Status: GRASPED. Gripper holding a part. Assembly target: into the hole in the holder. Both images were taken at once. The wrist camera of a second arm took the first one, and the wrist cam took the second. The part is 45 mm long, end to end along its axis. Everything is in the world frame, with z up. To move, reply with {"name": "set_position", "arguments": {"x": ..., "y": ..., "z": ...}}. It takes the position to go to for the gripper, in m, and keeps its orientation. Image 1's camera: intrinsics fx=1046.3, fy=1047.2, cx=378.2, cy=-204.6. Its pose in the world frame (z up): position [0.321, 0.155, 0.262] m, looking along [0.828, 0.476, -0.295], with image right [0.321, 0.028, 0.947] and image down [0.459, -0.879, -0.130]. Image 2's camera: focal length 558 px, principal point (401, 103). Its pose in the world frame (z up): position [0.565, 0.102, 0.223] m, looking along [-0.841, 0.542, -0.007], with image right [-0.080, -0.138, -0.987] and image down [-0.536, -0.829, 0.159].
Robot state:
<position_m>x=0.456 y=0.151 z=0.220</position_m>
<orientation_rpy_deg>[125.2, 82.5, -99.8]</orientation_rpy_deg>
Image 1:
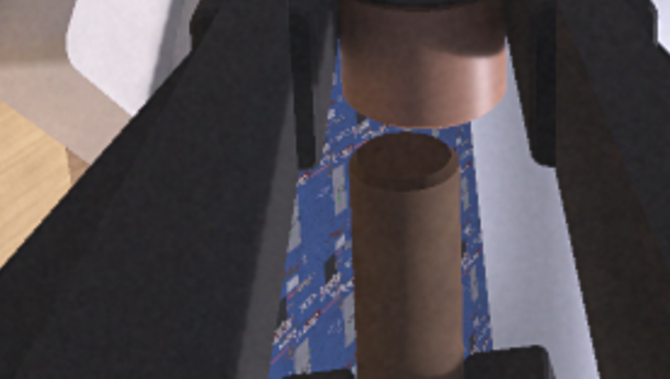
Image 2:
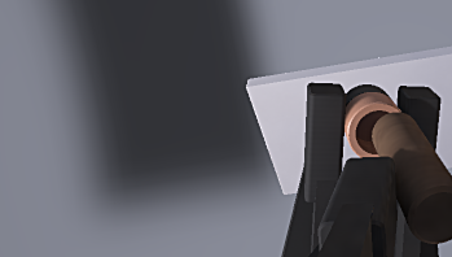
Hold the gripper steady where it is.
{"name": "set_position", "arguments": {"x": 0.456, "y": 0.151, "z": 0.220}}
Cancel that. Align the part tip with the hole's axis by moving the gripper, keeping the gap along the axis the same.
{"name": "set_position", "arguments": {"x": 0.455, "y": 0.149, "z": 0.223}}
